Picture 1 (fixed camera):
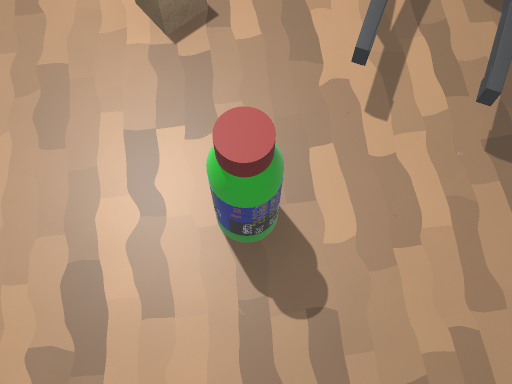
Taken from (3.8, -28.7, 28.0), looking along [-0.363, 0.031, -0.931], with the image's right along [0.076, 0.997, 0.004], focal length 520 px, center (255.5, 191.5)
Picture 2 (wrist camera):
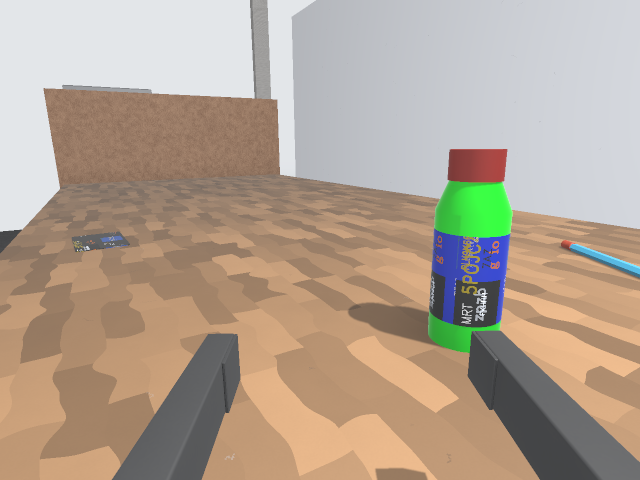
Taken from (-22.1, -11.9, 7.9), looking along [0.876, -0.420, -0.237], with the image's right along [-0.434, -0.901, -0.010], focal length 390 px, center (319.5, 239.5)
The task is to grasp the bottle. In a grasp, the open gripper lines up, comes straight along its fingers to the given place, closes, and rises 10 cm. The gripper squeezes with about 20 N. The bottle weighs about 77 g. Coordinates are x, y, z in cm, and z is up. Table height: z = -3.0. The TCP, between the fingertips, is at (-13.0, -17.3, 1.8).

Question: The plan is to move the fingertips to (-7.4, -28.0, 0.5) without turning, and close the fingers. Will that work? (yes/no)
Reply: yes

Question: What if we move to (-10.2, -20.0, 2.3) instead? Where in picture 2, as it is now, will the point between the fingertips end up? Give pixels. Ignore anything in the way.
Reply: (377, 293)

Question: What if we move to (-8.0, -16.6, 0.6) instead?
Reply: (275, 328)

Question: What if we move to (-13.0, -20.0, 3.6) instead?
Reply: (427, 283)

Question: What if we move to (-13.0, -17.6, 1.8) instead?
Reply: (361, 353)

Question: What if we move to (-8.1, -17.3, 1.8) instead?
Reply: (293, 299)

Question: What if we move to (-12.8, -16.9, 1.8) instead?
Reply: (337, 355)

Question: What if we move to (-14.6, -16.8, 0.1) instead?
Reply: (365, 444)
